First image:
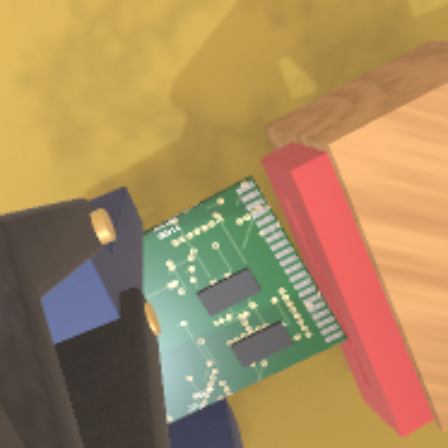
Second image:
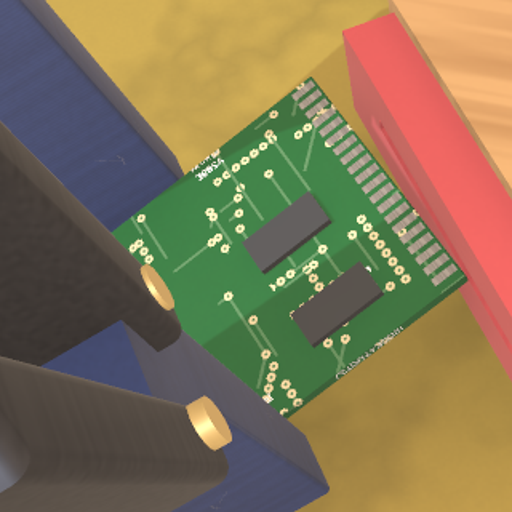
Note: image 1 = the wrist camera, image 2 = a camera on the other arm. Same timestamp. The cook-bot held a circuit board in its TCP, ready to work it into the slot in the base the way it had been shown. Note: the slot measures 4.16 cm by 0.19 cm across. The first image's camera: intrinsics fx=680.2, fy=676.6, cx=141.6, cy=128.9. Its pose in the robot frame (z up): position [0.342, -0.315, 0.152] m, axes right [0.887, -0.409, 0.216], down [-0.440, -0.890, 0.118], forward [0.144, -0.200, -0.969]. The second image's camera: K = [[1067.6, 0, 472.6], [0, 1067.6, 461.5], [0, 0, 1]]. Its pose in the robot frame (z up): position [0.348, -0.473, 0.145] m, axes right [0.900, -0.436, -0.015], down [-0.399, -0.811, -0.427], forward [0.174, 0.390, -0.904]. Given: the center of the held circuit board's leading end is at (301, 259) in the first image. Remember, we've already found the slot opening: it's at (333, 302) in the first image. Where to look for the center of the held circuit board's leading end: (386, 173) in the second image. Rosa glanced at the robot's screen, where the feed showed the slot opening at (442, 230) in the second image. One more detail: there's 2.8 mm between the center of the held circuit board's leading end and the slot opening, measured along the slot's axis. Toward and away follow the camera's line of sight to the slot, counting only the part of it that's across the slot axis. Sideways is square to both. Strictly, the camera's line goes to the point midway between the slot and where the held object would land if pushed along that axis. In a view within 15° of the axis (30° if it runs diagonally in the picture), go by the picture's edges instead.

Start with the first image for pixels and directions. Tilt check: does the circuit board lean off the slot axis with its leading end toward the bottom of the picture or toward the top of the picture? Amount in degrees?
down, 2.7°

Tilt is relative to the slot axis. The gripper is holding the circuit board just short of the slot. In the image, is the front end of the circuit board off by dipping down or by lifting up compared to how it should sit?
down

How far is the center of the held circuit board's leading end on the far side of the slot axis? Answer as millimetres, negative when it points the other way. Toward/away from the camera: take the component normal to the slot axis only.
-6.2

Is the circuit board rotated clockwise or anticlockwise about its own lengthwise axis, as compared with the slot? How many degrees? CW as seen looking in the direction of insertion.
clockwise, 1.2°

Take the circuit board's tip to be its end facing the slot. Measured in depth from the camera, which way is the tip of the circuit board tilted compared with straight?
Toward the camera

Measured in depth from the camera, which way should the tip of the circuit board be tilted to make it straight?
Away from the camera

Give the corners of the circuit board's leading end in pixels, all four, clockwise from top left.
(252, 175), (345, 334), (347, 338), (253, 178)

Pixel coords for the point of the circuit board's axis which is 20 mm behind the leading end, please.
(213, 302)

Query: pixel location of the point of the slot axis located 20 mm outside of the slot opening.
(249, 349)

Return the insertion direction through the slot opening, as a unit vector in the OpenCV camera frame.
[0.89, -0.44, 0.14]

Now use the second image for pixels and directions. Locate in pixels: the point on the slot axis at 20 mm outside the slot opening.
(303, 286)

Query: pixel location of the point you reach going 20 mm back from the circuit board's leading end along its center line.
(271, 262)

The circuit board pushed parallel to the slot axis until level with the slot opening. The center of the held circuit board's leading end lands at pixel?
(405, 166)

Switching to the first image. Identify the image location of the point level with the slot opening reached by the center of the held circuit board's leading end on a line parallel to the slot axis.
(312, 252)

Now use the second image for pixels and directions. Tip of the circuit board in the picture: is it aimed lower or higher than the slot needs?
higher

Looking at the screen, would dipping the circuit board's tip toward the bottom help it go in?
Yes

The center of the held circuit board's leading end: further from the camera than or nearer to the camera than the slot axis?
further
